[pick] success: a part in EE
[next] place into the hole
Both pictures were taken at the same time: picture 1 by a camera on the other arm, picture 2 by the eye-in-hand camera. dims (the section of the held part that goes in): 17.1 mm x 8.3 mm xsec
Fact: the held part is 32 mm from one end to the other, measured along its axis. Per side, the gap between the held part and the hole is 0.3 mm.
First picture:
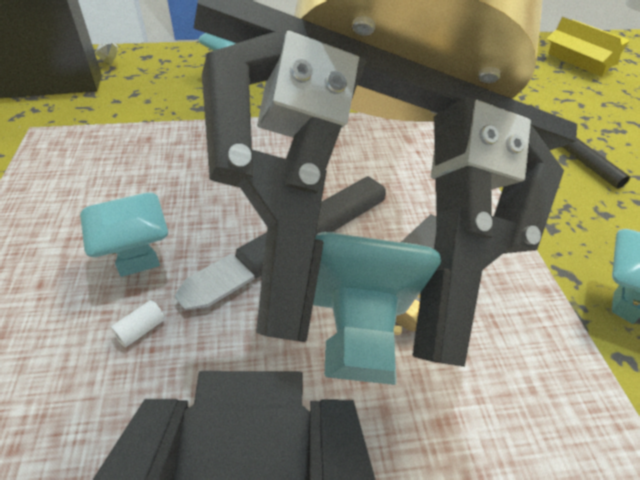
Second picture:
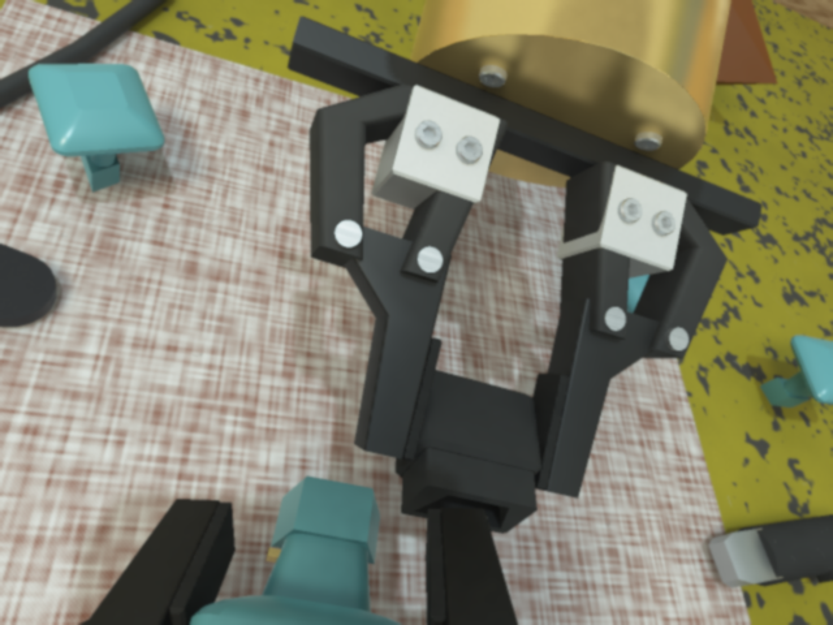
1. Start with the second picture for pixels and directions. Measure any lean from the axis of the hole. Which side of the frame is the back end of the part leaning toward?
Left
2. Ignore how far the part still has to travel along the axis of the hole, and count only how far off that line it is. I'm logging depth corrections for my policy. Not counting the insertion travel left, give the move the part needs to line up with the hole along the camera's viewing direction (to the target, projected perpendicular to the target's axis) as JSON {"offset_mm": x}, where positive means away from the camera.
{"offset_mm": 8.8}
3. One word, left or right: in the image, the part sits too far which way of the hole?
left
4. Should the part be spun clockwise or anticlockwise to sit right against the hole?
clockwise
